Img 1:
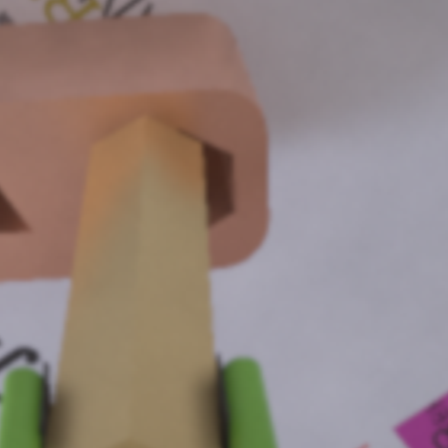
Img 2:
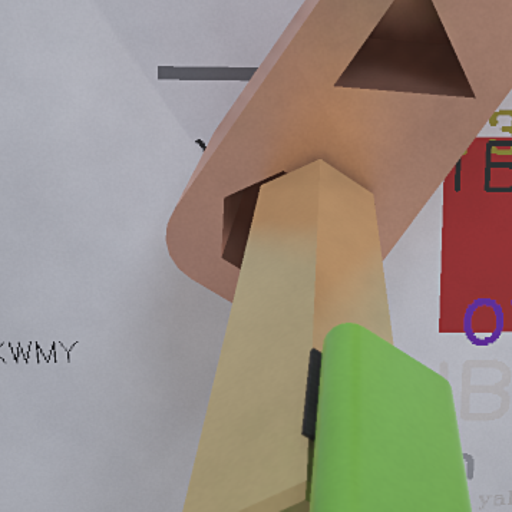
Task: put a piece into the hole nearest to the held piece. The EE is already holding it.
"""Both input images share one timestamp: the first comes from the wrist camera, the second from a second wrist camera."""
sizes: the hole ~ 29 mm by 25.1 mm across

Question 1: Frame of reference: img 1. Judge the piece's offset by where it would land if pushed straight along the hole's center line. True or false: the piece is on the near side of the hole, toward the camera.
True

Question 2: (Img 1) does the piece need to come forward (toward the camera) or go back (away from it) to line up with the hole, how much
back, 5 mm

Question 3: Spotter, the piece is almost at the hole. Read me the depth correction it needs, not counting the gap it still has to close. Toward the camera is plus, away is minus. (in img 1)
-5 mm

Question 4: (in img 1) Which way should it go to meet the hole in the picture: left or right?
Right

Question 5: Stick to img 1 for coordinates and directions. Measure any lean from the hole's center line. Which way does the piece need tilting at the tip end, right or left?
Left
